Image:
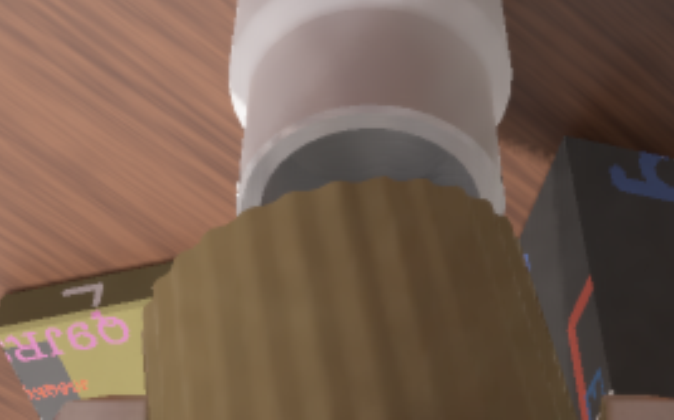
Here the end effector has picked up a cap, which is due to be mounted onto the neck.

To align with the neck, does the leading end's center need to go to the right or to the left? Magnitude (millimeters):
right, 3.0 mm

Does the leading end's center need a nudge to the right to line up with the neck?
yes

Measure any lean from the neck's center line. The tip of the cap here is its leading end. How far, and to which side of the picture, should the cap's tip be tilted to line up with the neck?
12° to the right

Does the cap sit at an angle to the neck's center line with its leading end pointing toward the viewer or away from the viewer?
toward

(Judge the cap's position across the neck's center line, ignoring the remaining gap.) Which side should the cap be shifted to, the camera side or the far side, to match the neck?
The far side, 3.2 mm.

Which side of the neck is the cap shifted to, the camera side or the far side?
The camera side, 3.2 mm.

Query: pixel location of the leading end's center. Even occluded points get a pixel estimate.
(335, 298)

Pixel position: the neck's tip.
(370, 213)

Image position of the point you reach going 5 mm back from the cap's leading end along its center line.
(347, 356)

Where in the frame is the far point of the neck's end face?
(369, 305)

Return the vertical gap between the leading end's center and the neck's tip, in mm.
12.1 mm

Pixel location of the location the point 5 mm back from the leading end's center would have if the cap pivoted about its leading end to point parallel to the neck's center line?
(334, 351)

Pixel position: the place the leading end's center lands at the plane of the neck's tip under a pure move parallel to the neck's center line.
(338, 186)
